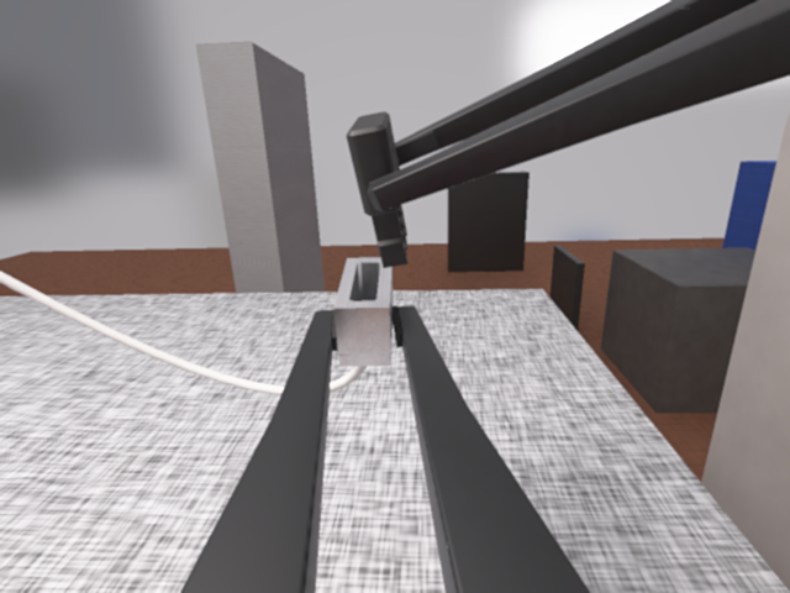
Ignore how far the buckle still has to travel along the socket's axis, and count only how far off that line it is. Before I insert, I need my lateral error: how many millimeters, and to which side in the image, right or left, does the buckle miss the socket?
10.7 mm, right
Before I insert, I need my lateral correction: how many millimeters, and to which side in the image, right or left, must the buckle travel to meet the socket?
10.7 mm, left
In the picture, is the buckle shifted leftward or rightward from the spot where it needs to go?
It's shifted rightward.
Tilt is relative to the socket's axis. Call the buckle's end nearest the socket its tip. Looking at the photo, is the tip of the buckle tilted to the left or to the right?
To the right.
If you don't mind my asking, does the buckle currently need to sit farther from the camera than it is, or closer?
farther
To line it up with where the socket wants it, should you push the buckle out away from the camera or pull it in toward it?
Push out
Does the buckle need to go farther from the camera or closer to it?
Farther from the camera, by 7.6 mm.
